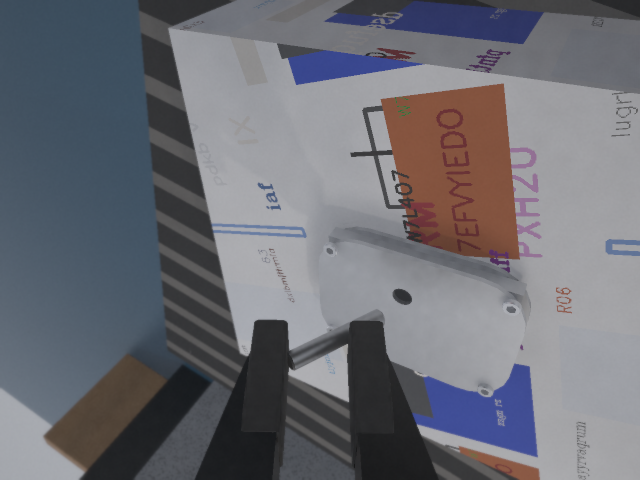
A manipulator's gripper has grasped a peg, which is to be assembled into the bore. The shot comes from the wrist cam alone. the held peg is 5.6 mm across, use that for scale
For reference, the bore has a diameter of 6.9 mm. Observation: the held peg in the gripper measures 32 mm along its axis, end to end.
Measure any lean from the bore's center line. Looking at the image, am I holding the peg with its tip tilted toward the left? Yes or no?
No
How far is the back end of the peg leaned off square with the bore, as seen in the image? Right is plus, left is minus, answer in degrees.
-29°
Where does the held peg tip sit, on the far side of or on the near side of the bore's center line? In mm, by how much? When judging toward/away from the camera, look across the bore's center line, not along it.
near side, 1.4 mm
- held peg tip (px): [380, 316]
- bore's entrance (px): [402, 296]
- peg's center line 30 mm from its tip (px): [295, 358]
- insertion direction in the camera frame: [0.48, -0.57, 0.66]
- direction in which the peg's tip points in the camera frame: [0.85, -0.33, 0.40]
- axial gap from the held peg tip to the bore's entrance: 12.8 mm
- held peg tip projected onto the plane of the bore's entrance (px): [396, 290]
